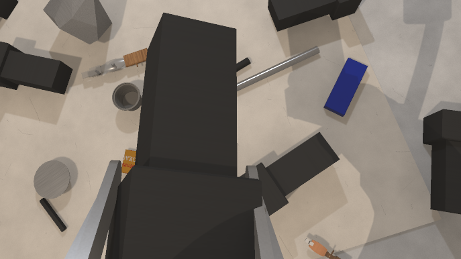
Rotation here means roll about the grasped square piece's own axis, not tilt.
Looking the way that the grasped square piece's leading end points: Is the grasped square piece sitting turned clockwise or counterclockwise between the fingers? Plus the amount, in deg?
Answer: Clockwise, 17.2°
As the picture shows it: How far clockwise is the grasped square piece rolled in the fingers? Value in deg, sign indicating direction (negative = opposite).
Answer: 17.2
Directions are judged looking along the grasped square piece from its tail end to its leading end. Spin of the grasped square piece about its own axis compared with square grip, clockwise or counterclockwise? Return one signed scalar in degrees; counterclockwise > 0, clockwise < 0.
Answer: -17.2
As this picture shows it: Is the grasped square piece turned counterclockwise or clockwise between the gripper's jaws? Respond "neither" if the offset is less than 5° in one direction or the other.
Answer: Clockwise
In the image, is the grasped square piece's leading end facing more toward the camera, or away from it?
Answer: Away
